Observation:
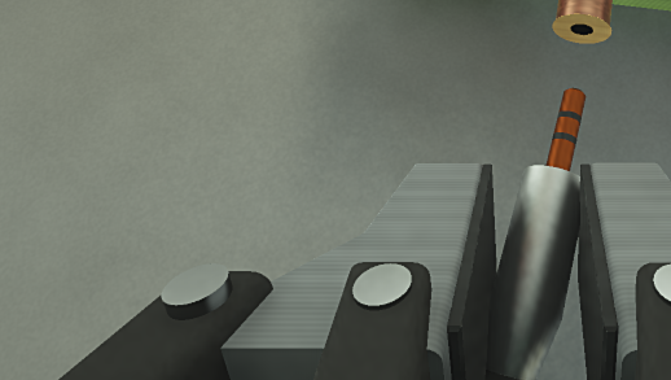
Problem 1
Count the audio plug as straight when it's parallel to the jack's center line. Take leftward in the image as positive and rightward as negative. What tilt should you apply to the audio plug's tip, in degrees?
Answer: 5.1°

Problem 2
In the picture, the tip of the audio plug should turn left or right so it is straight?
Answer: left

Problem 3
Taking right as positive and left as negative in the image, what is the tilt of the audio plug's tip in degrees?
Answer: 5.1°

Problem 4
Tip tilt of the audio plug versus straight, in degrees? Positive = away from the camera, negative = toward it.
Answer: +6.7°

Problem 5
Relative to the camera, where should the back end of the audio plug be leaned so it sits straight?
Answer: Away from the camera
